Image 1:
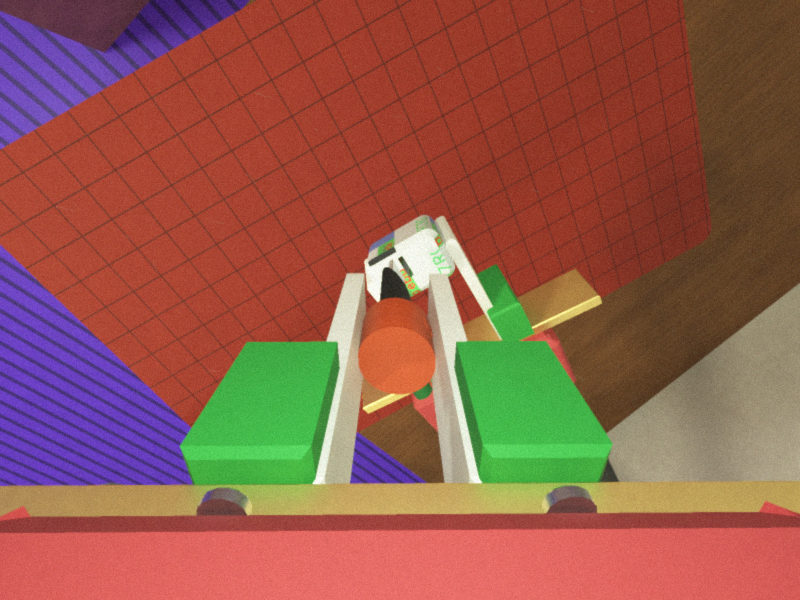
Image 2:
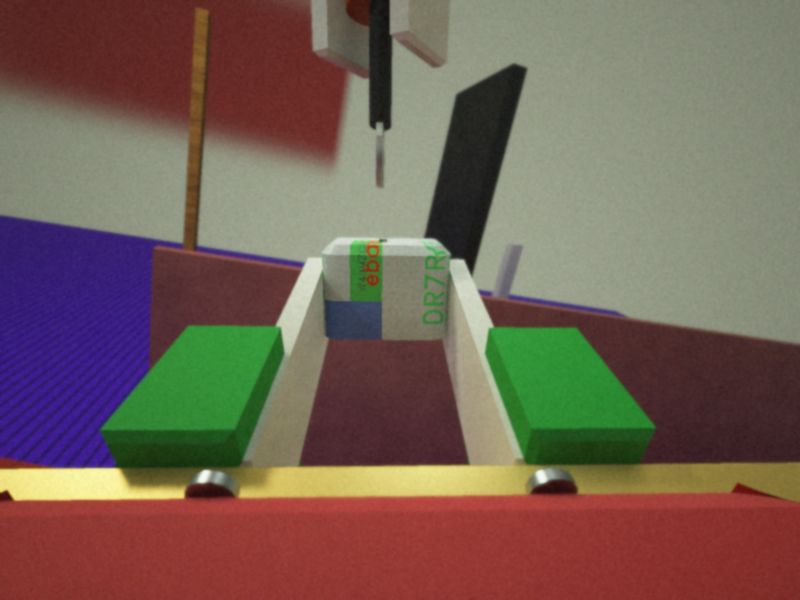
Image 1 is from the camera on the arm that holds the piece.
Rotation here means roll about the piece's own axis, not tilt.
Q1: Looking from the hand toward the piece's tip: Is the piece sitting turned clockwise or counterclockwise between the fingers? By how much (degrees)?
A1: Counterclockwise, 28°
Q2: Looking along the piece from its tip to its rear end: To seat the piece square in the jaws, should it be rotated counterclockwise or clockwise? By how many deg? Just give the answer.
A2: Counterclockwise, 28°
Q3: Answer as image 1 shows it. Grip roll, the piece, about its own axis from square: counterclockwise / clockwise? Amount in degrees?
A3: Counterclockwise, 28°
